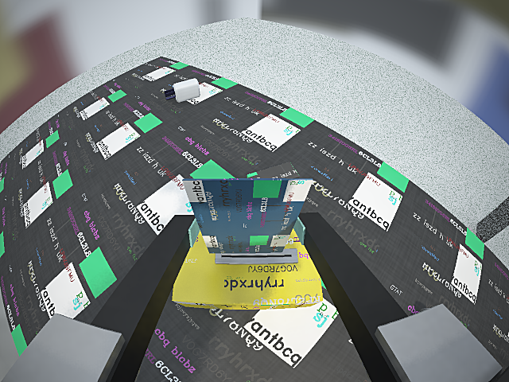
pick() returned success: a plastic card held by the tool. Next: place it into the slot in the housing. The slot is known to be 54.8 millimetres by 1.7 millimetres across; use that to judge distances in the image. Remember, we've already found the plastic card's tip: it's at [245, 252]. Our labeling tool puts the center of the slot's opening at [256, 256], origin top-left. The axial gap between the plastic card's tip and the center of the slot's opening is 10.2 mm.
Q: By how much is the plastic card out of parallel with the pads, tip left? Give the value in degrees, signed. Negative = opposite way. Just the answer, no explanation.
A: +1

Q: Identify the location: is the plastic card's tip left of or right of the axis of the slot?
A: Left

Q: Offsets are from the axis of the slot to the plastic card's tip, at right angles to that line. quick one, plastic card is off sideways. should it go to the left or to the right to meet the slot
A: to the right
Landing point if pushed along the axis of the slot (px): [246, 257]

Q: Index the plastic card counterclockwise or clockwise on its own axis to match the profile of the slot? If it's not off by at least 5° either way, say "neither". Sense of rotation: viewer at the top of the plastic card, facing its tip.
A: neither
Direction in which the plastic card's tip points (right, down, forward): [-0.04, 0.59, 0.81]
